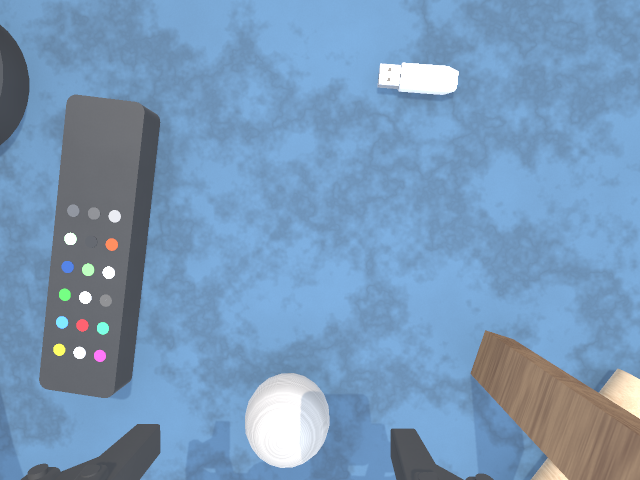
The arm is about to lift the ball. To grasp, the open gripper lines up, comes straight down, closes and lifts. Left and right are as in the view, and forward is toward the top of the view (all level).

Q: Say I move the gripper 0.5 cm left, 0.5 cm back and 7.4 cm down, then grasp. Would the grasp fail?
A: Yes
